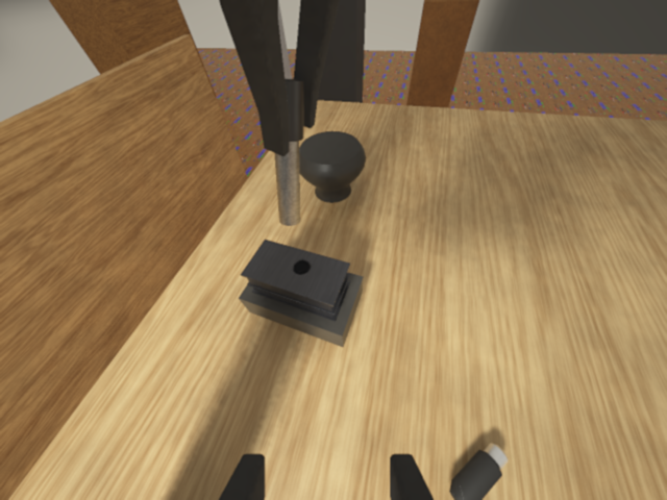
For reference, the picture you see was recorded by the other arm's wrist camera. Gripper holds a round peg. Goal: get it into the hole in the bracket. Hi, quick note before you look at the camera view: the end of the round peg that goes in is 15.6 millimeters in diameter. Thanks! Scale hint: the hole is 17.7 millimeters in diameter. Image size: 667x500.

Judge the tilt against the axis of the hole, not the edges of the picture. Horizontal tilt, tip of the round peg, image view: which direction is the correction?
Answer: Right

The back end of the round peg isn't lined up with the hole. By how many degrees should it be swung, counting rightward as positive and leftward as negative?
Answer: -11.9°

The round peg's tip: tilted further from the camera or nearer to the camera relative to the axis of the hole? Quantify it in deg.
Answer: 15.1° nearer

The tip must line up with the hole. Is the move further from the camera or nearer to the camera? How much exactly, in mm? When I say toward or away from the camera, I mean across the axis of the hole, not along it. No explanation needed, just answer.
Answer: 12.1 mm further

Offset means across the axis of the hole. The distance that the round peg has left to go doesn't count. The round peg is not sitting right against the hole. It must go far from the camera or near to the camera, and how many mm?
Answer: Far from the camera, by 12.1 mm.

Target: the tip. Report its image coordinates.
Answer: (289, 220)

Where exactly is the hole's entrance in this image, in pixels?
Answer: (301, 266)

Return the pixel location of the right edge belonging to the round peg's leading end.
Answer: (300, 219)

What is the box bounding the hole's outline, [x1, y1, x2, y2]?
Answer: [292, 259, 310, 274]

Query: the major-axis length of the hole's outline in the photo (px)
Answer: 17

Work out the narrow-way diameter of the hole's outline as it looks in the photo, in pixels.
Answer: 14

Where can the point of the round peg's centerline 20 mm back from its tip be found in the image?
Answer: (288, 195)

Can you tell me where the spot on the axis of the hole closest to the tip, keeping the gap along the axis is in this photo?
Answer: (284, 210)

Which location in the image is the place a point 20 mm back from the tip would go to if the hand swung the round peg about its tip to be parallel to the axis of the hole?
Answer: (284, 200)

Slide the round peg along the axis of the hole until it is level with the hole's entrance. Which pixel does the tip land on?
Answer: (305, 275)
